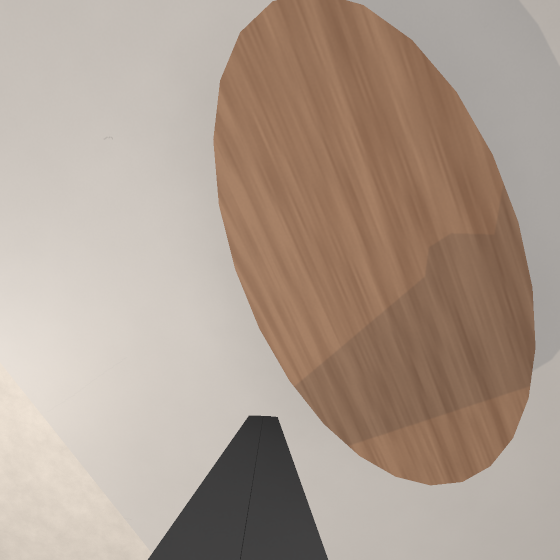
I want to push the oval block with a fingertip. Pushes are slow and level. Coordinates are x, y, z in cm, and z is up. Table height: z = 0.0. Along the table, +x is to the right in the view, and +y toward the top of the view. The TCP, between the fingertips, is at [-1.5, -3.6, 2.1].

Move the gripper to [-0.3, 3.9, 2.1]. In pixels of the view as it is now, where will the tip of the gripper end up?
[292, 247]

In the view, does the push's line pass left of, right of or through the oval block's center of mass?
Left of it

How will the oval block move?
It slides, and turns clockwise by about 20° (seen from above).
